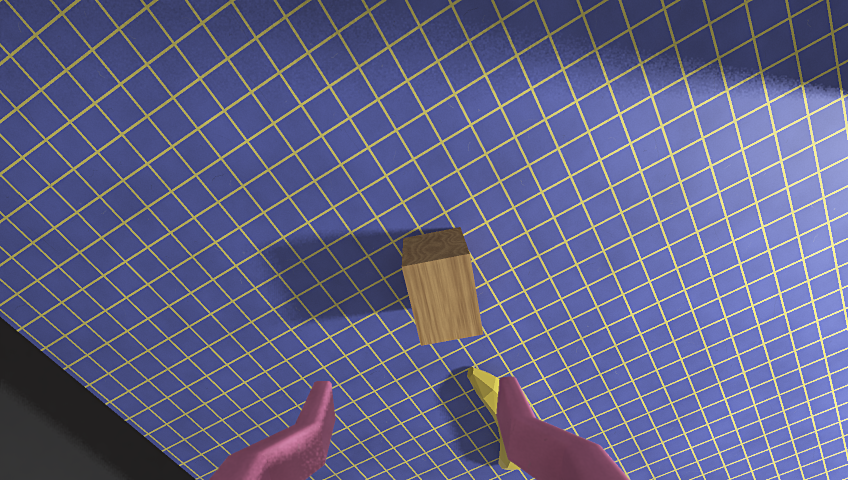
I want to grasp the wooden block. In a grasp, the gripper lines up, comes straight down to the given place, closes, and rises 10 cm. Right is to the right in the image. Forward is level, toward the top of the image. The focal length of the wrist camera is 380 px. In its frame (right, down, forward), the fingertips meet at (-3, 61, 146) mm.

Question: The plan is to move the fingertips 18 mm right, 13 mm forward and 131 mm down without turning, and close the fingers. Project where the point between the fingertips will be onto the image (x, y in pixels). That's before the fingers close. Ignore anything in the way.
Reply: (440, 241)

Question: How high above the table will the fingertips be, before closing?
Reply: 38 mm

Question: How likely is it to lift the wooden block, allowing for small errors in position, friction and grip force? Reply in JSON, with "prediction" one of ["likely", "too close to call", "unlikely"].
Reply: {"prediction": "unlikely"}

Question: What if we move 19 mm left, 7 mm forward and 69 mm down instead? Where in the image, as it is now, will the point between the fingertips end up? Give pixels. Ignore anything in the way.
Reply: (379, 294)

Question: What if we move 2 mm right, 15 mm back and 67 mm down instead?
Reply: (418, 329)
